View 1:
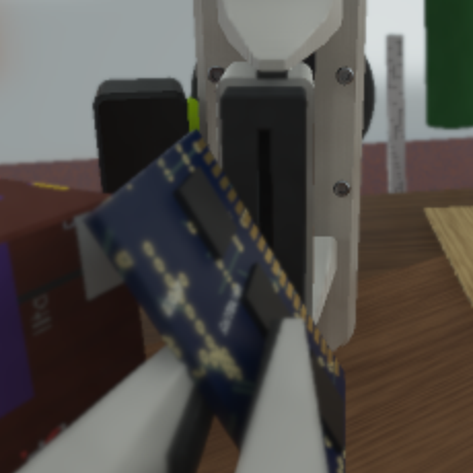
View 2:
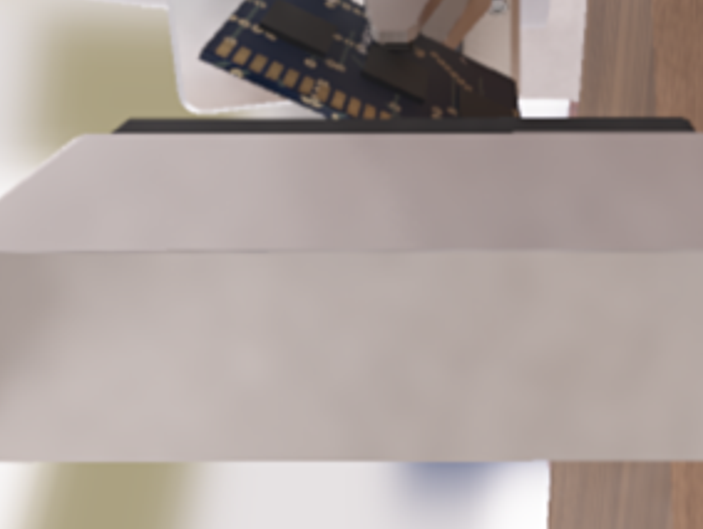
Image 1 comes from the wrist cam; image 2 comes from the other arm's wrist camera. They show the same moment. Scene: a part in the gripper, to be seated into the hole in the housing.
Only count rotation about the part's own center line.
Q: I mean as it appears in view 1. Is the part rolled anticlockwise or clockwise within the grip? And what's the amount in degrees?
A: Anticlockwise, 29 degrees

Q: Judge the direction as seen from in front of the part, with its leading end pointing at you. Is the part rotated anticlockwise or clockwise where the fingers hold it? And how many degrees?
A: Clockwise, 29 degrees

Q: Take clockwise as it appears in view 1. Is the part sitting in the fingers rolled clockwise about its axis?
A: No

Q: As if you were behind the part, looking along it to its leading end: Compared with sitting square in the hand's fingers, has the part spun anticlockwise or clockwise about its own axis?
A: Anticlockwise
